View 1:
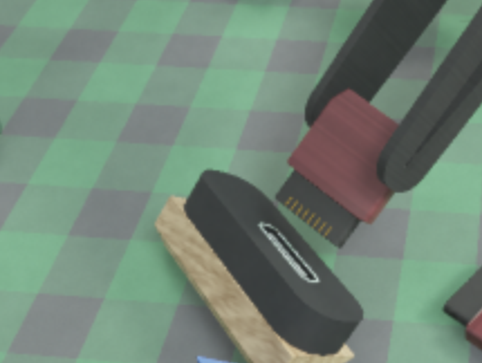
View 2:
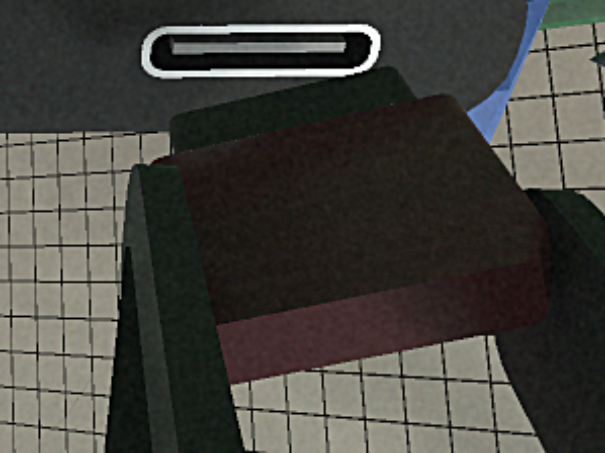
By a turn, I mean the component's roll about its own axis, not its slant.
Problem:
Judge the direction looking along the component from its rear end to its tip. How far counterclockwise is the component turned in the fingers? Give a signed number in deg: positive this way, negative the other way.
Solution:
18
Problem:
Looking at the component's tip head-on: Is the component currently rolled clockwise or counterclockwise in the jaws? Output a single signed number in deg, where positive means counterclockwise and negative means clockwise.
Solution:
-18
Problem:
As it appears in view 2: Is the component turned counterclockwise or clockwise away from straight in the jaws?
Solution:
counterclockwise
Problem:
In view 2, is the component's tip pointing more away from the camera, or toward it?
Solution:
away
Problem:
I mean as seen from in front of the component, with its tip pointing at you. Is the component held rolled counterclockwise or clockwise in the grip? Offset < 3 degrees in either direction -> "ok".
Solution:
clockwise
